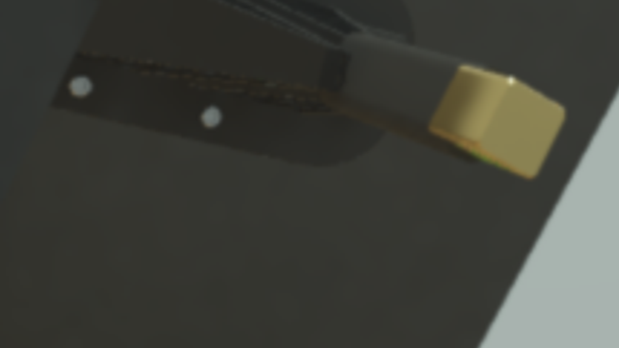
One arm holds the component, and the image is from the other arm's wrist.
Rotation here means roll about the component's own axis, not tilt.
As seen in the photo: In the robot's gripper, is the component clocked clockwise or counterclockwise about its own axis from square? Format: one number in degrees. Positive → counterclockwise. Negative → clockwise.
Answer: -13.8
